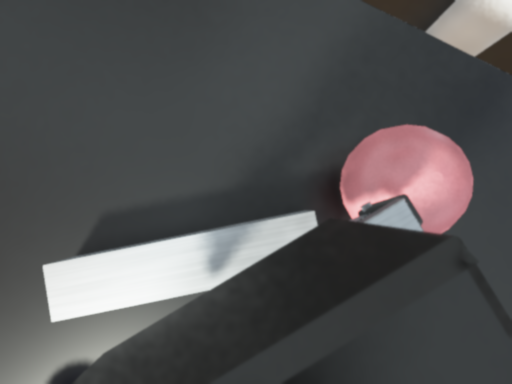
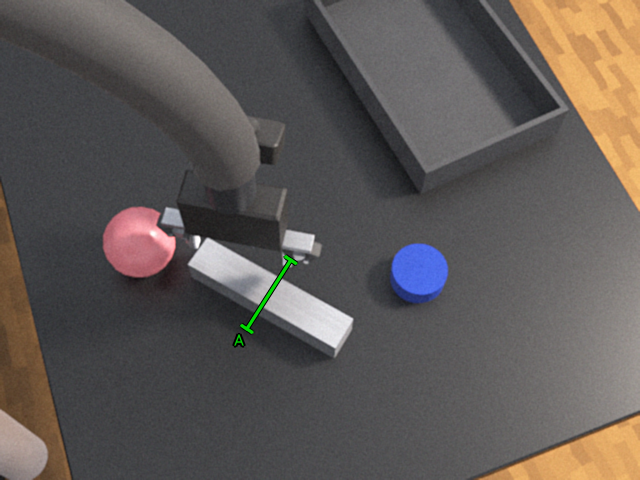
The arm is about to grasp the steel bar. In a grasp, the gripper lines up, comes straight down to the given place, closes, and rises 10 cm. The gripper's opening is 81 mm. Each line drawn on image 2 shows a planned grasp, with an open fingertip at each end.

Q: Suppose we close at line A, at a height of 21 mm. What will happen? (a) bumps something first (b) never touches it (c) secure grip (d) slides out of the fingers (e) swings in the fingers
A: c
